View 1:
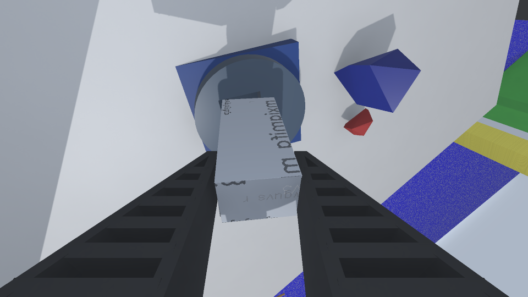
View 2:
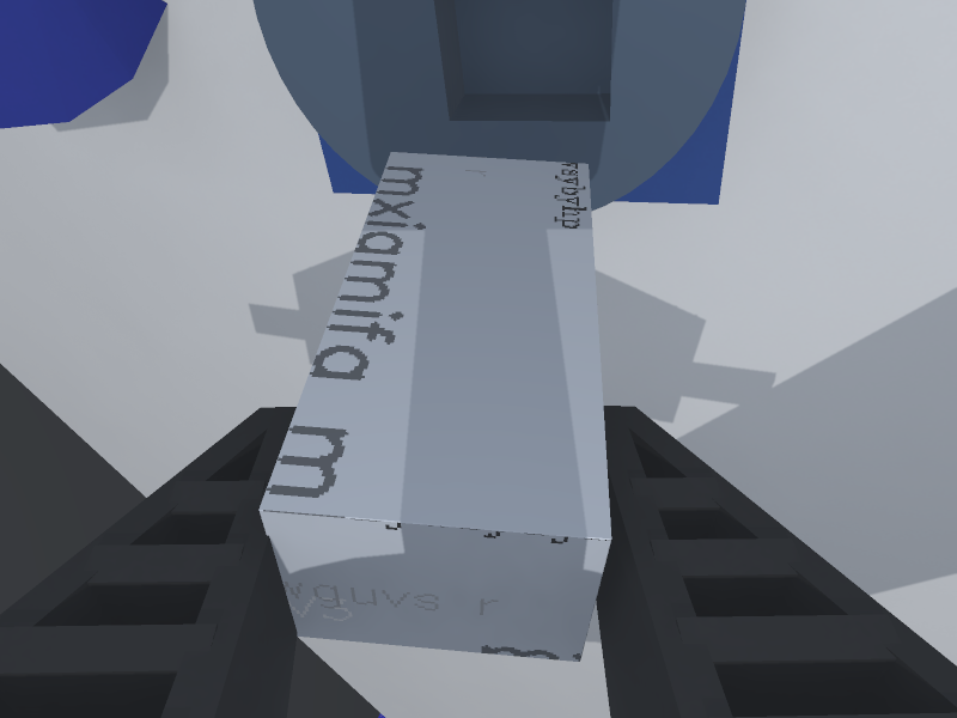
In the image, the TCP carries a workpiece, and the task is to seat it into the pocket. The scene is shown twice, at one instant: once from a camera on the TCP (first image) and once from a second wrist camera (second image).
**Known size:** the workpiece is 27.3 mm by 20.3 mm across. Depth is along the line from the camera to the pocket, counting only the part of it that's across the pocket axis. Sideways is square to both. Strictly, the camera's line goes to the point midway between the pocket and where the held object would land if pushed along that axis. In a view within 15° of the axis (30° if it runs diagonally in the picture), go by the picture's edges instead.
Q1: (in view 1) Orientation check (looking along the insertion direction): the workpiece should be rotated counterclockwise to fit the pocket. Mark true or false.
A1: True
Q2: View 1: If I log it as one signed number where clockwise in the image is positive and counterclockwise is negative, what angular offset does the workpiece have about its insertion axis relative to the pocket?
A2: 7°
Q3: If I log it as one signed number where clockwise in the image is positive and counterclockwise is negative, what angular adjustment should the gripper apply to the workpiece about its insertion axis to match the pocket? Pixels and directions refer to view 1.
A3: -7°
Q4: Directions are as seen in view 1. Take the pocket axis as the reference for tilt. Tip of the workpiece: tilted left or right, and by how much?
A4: Right by 8°
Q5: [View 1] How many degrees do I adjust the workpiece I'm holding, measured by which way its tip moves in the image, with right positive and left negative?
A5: -8°
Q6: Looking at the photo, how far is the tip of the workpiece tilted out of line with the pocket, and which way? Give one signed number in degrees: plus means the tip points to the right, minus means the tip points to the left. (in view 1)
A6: 8°
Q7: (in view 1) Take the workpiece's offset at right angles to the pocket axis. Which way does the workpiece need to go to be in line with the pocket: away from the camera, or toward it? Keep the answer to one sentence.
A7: It needs to go away from the camera.
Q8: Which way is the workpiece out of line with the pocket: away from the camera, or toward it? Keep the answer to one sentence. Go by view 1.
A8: It is out of line toward the camera.
